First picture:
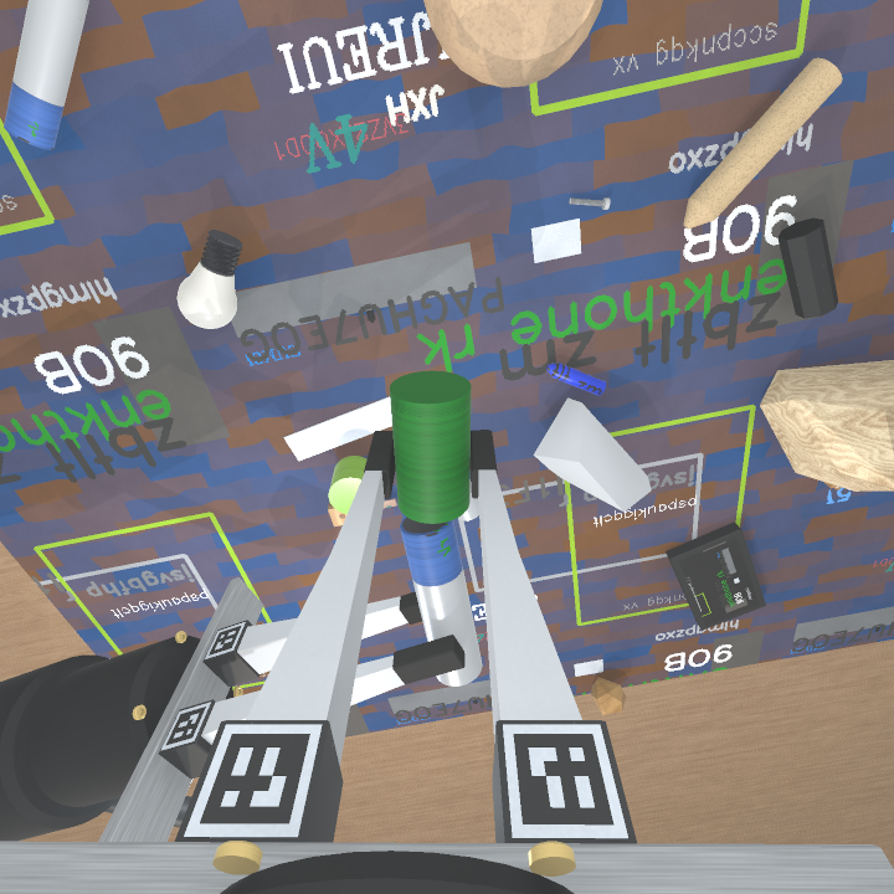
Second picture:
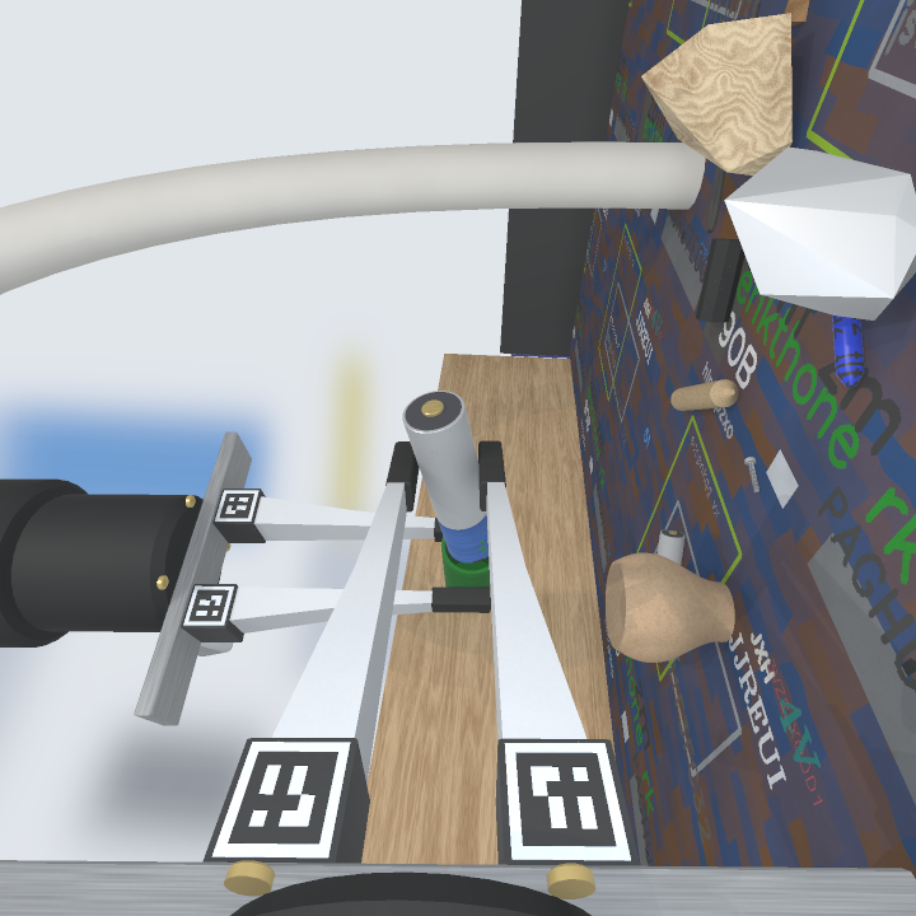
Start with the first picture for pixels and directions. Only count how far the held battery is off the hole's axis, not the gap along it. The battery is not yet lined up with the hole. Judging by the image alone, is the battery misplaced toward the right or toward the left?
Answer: Toward the left
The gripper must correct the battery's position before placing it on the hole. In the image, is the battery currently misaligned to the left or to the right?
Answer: To the left
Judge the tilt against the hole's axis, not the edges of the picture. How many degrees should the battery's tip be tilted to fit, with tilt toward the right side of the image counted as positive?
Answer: 9.1°
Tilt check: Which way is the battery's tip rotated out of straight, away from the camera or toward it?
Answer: The tip is rotated 10.3° away from the camera.
